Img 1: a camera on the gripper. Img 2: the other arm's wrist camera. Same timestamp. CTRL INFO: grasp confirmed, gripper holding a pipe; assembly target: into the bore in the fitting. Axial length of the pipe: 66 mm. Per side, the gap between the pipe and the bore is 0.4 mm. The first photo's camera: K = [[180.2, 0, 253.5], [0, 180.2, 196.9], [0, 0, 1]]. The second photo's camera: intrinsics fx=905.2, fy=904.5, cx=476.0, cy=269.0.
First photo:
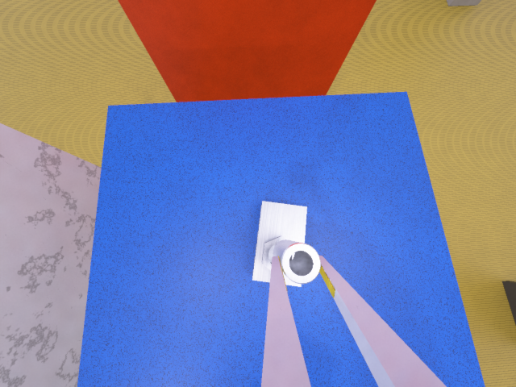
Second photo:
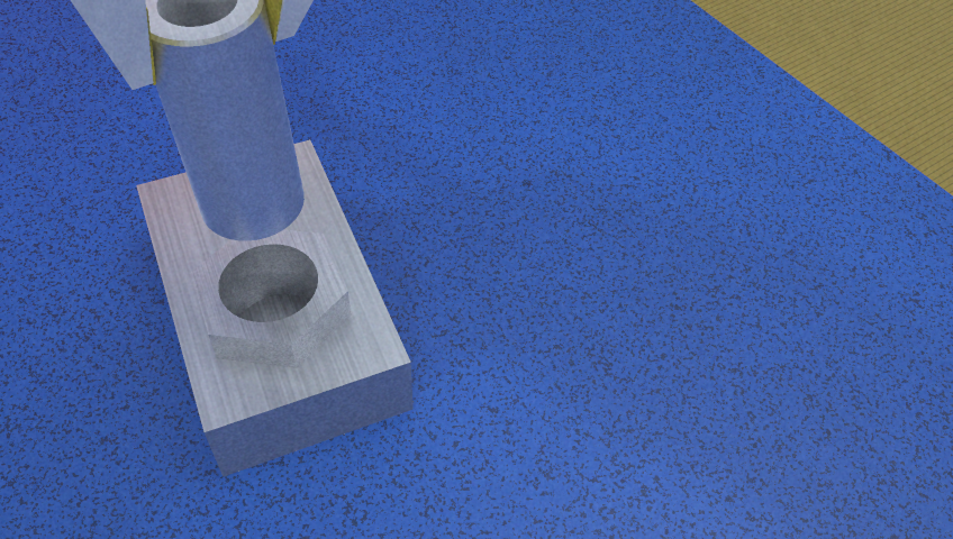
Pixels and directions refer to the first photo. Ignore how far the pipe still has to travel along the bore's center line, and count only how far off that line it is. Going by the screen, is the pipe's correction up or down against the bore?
The correction is down on the screen.
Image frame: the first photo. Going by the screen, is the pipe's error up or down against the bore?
The error is up on the screen.
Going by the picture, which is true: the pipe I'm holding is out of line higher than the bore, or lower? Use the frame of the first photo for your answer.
higher
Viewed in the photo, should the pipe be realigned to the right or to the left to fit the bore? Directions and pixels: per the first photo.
Left
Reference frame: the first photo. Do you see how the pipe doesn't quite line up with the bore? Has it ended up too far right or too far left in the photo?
It's ended up too far right.
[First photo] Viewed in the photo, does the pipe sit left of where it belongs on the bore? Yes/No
No
